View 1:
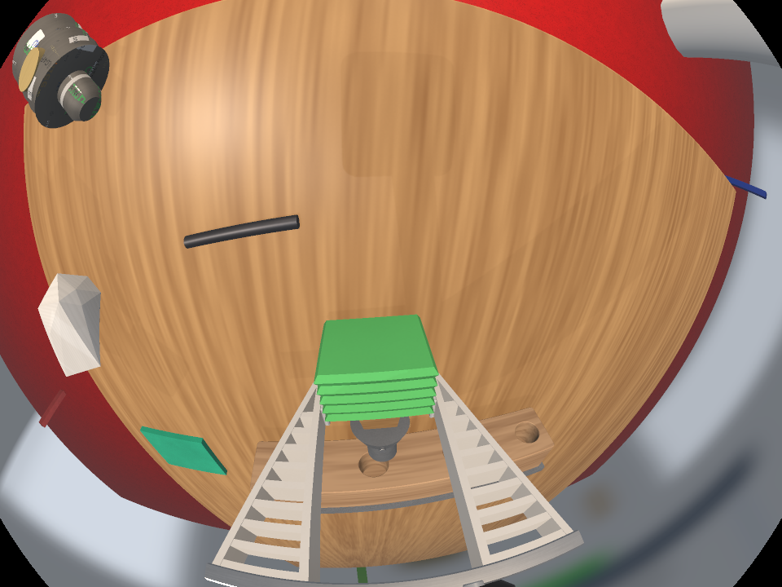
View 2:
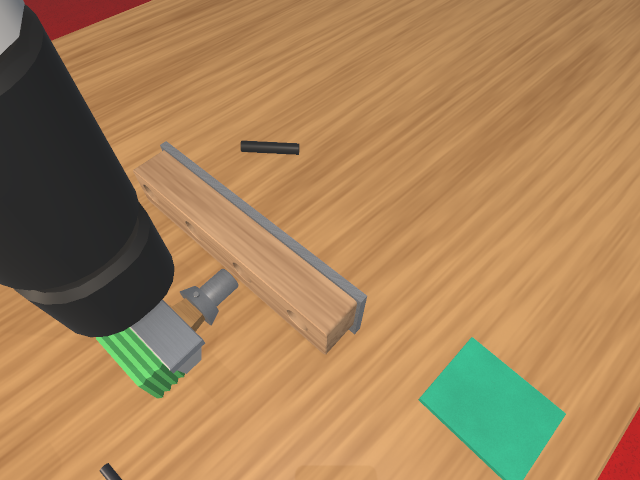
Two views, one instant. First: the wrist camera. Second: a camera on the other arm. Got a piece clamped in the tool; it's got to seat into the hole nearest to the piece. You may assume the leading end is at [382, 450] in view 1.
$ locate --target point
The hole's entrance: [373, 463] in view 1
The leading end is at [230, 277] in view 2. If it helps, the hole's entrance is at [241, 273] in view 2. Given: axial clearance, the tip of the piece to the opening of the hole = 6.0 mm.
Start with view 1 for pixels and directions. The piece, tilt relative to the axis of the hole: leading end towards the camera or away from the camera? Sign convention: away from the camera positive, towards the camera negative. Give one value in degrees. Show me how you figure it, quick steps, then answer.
Leading end at [382, 450]
50 mm back along its center line: [377, 397]
If it were straight, that would be at [379, 398]
The difference has a component of 1.0 px away from the camera
At about 1.62 px/mm, that's 1.0 / 1.62 = 0.6 mm
Its tail end leans asin(0.6 / 50) = 1° that way, so its leading end points towards the camera
Answer: -1

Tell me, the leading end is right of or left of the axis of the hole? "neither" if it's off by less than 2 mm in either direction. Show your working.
Leading end at [382, 450], hole at [373, 463]
Gap along the axis ≈ 6.0 mm
Pushed straight in, it lands at [382, 455]
Its miss has a component of 10.0 px right
Scale that way ≈ 1.67 px/mm
Offset = 10.0 / 1.67 = 6.0 mm
Answer: right

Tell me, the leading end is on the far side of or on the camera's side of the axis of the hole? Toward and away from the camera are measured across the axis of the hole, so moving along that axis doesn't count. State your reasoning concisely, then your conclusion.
View 1: leading end at [382, 450], hole at [373, 463]
View 2: leading end at [230, 277], hole at [241, 273]
Let g be the gap along the axis, d the offset away from view 1's camera, and s the offset to the right in view 1
s ≈ 6.0 mm
In view 1 it looks 7.6 mm out along the axis: 0.45 g + 0.89 d - 0.03 s = 7.6
In view 2 it looks 7.7 mm out along the axis: 0.97 g + 0.21 d + 0.1 s = 7.7
Solving: g = 6.1 mm, d = 5.7 mm
Answer: far side
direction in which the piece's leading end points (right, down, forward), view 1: [0.02, 0.88, 0.47]
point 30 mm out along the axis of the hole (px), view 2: [207, 303]
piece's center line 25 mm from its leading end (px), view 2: [202, 302]
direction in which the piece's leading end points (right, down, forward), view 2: [0.66, -0.63, 0.41]
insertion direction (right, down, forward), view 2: [0.67, -0.62, 0.41]
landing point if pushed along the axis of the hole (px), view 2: [237, 271]
